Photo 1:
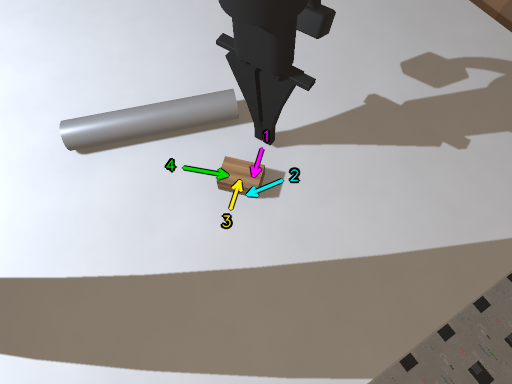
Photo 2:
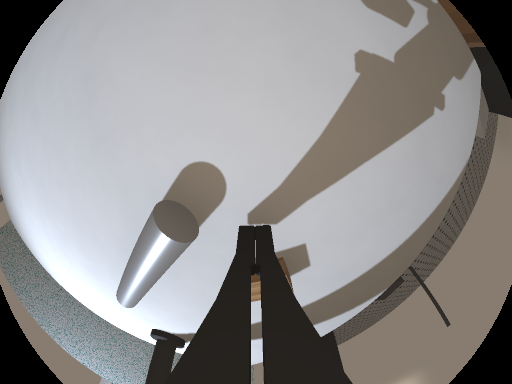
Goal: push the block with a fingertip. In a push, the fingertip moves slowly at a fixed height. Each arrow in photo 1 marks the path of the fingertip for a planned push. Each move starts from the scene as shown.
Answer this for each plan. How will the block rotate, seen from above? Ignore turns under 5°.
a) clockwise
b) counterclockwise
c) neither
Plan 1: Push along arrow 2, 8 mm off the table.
a
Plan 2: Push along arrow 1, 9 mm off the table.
a
